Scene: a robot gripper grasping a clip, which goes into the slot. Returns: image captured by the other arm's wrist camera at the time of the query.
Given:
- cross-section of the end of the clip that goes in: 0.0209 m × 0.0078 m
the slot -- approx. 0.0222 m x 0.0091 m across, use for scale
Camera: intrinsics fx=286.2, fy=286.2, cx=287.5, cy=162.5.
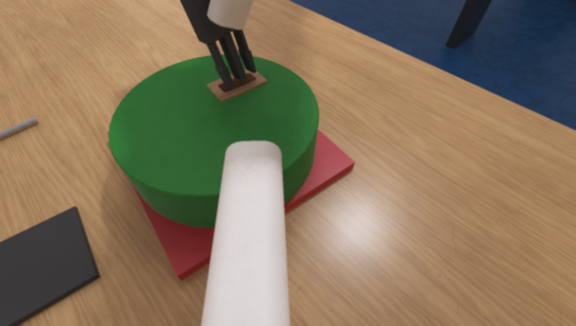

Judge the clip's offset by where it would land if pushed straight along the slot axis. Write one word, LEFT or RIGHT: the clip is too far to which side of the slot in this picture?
RIGHT
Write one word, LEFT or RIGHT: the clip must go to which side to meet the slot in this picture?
LEFT
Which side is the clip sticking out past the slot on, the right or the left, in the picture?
right
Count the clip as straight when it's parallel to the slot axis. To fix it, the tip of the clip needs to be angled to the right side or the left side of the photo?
It needs to be angled to the left side.
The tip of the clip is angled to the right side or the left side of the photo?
It is angled to the right side.
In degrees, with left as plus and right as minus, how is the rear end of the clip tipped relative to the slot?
+11.9°
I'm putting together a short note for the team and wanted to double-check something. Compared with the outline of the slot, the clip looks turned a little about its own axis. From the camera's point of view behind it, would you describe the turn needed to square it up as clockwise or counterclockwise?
Clockwise
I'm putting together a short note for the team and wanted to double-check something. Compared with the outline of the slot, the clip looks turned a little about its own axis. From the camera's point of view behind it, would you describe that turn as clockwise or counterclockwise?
Counterclockwise
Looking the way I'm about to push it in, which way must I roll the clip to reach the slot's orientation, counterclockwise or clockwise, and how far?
Clockwise, 8.4°.
